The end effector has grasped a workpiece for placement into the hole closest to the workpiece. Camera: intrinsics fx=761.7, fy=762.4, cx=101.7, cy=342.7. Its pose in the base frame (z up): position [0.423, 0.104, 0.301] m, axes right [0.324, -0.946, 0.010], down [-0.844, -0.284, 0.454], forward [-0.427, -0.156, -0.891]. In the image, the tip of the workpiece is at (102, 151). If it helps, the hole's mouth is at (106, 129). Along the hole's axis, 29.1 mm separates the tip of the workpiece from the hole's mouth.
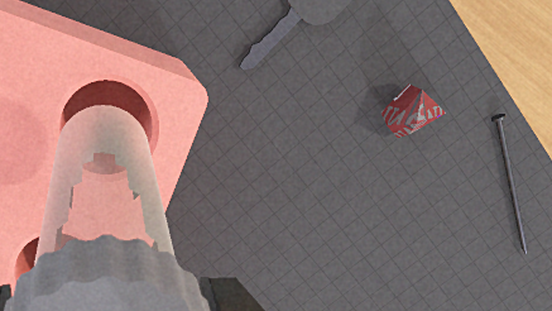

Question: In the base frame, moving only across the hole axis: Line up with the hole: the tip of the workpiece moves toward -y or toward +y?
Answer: -y

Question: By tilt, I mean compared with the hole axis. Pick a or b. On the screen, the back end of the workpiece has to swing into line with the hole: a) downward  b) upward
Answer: b

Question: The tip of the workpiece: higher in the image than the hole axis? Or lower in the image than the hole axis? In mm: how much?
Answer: lower, 0.2 mm

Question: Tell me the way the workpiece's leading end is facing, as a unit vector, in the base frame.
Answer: [0.03, 0.00, -1.00]

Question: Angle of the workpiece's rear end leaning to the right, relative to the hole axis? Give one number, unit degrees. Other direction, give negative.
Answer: 0

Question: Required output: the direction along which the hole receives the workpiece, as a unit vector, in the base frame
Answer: [0.00, 0.00, -1.00]
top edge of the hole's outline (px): (106, 80)
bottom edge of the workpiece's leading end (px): (102, 192)
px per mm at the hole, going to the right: 3.2
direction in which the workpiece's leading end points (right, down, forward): [0.00, -0.48, 0.88]
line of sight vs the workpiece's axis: 14°
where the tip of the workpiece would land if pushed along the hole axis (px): (101, 130)
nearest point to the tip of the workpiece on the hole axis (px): (107, 151)
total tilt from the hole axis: 2°
